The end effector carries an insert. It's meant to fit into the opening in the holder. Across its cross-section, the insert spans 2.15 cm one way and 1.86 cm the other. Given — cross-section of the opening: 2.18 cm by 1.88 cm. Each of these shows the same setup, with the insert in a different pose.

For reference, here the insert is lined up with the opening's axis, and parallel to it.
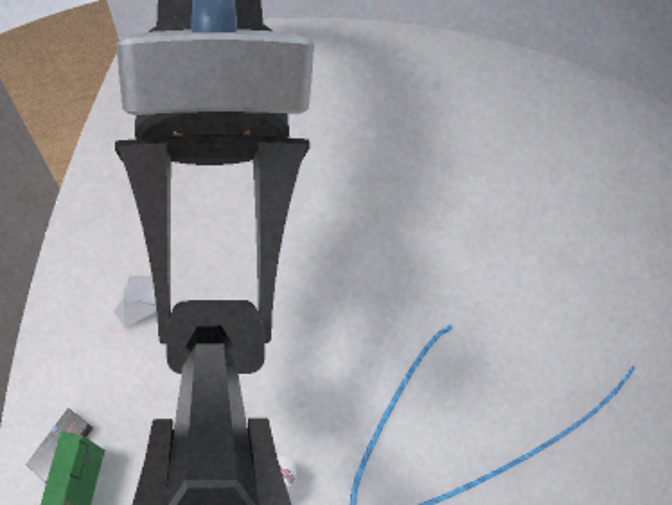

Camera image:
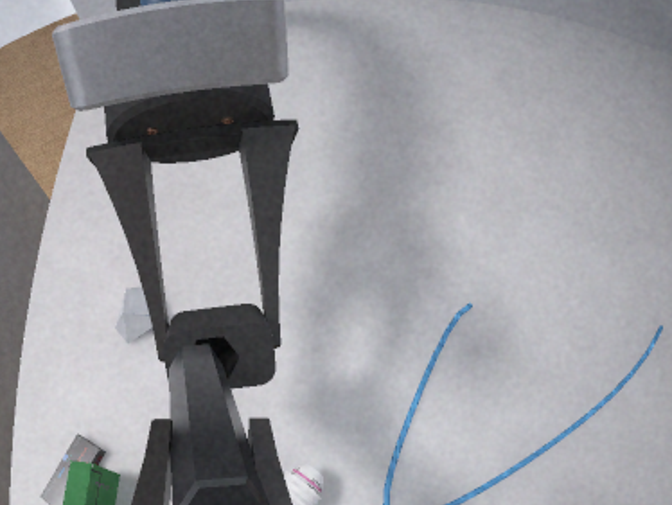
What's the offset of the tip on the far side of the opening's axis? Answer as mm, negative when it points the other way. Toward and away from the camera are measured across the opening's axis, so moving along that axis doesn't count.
1.4
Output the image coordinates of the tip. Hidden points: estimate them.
(195, 366)
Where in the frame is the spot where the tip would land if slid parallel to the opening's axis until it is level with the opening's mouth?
(196, 362)
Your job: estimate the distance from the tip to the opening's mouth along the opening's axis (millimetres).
3.8 mm

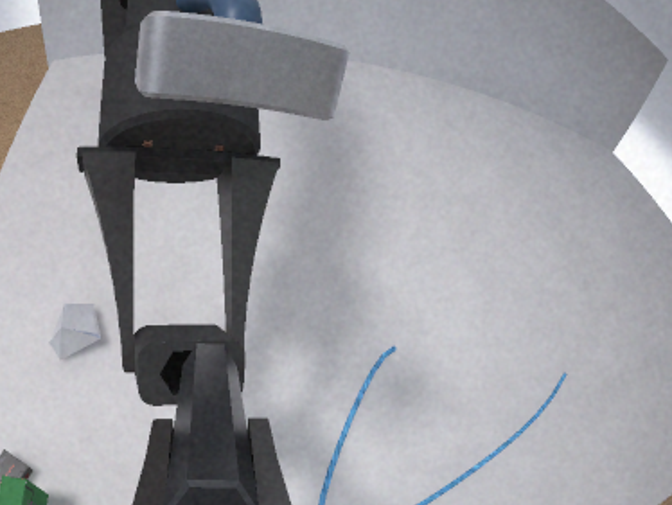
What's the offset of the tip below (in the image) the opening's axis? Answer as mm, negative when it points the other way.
-4.4
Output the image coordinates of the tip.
(209, 365)
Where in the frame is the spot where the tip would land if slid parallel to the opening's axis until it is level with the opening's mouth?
(206, 361)
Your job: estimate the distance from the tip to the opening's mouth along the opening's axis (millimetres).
5.3 mm

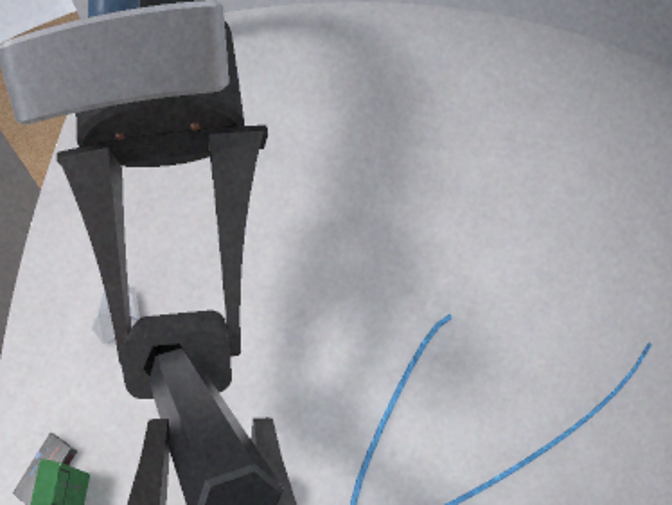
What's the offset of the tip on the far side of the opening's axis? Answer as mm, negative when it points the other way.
0.2
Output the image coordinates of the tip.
(174, 372)
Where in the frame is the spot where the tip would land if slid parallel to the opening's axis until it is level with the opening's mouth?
(175, 368)
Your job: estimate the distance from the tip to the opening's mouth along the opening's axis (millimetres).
4.5 mm

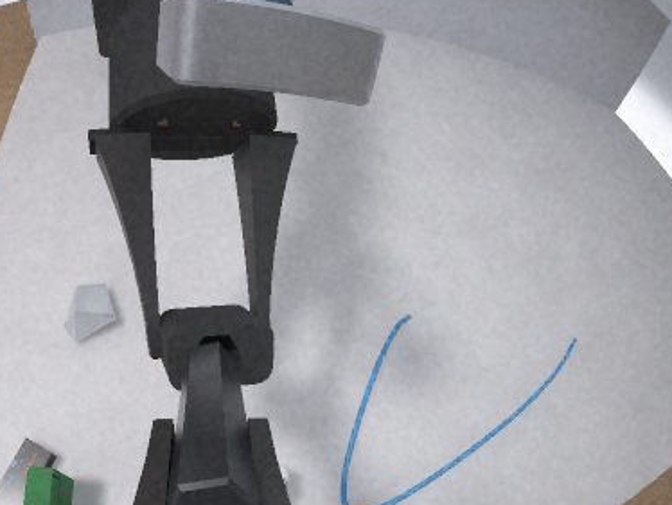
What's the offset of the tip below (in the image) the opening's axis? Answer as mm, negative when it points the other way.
1.5
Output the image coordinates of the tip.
(209, 365)
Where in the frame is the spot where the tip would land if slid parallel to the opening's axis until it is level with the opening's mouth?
(207, 361)
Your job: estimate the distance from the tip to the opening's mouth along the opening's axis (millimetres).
3.6 mm

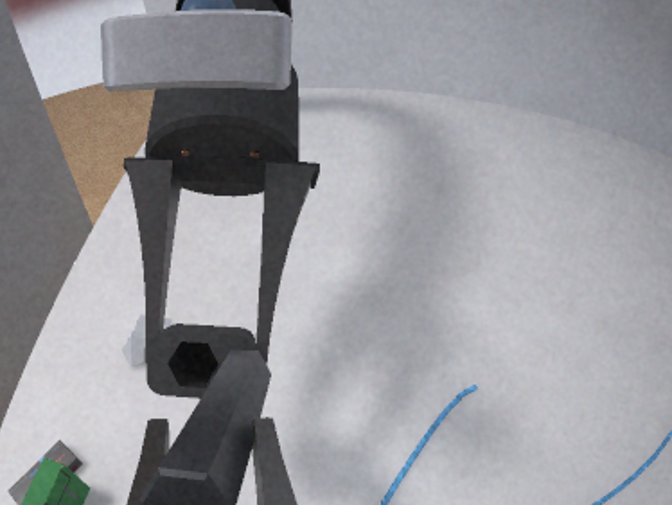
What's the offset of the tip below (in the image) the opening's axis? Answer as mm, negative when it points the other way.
1.7
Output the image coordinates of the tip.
(245, 371)
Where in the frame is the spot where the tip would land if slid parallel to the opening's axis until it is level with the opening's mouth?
(245, 370)
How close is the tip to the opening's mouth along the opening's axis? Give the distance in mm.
Can't tell exactly when looking along the axis: probably 0 to 16 mm. A look from the side would help.

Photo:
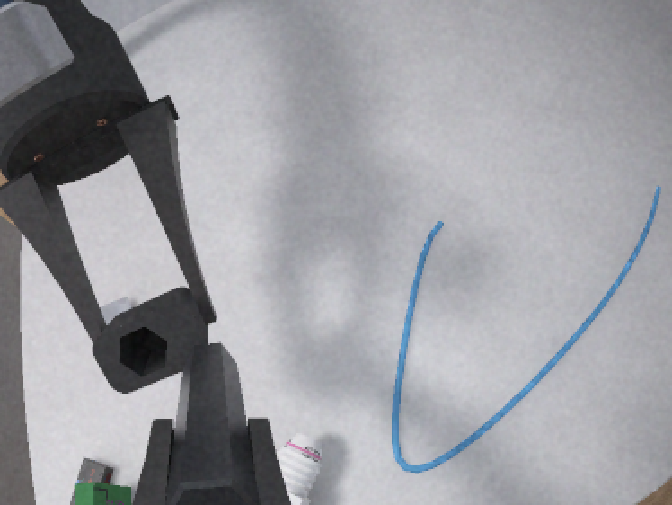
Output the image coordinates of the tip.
(210, 364)
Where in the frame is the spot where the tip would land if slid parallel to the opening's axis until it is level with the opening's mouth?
(209, 363)
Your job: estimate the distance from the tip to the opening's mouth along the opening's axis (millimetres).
1.8 mm
